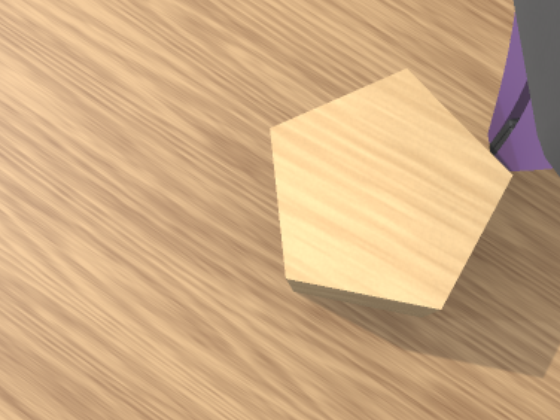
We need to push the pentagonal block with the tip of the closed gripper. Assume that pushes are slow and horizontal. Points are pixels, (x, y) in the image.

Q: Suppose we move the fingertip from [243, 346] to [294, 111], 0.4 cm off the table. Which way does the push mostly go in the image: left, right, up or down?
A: up

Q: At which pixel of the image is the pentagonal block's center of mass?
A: [378, 205]

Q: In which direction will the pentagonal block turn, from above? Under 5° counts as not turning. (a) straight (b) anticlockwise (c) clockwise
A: c
